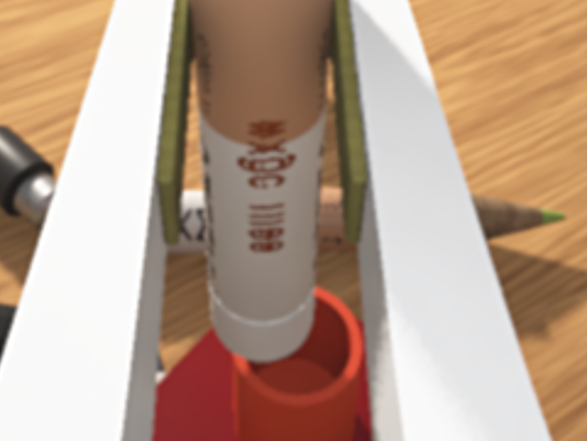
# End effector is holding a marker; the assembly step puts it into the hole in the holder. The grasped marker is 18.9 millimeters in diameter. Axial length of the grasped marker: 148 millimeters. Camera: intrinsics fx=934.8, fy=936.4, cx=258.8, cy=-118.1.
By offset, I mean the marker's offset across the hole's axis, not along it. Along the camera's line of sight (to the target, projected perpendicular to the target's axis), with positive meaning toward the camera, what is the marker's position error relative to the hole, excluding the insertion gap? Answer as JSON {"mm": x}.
{"mm": -2.4}
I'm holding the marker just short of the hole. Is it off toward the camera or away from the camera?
It's off away from the camera.
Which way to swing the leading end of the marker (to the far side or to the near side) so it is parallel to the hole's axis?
Near side
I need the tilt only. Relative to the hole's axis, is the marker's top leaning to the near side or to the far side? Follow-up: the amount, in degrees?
6° to the near side
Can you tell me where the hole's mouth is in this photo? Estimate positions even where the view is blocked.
[297, 341]
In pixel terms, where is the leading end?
[262, 312]
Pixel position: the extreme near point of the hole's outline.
[296, 395]
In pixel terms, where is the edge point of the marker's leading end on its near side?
[260, 358]
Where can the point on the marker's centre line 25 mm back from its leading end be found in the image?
[262, 236]
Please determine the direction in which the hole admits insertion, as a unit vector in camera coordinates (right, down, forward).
[0.00, 0.85, 0.52]
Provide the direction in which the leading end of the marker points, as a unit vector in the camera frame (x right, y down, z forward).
[0.00, 0.79, 0.61]
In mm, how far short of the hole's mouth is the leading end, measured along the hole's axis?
4.8 mm
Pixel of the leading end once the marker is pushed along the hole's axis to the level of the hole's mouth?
[262, 327]
